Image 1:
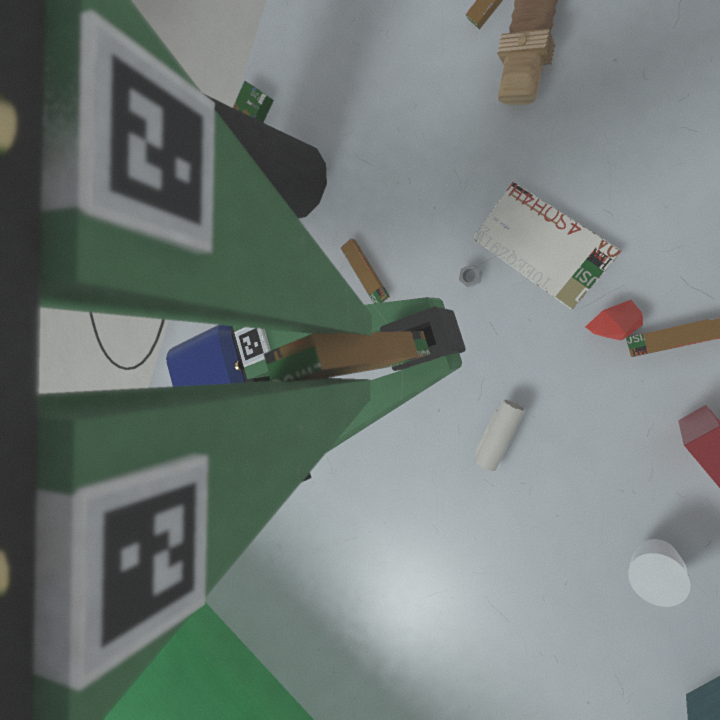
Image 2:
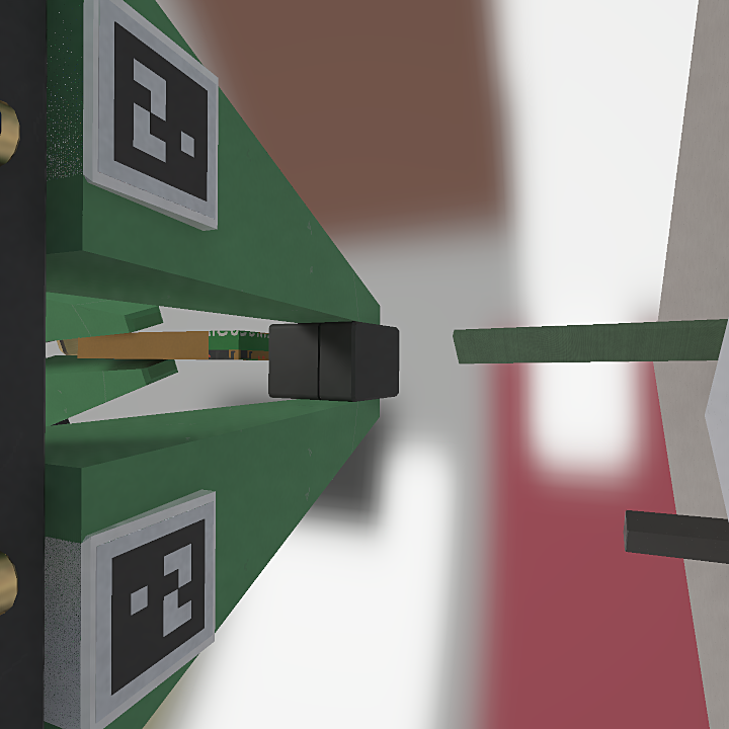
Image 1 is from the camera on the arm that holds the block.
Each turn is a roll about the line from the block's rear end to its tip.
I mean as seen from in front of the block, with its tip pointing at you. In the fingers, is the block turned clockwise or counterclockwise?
clockwise
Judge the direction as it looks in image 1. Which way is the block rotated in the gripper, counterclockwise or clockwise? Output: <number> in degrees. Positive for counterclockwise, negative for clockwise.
+19
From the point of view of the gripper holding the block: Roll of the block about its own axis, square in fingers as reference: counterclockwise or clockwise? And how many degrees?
counterclockwise, 19°
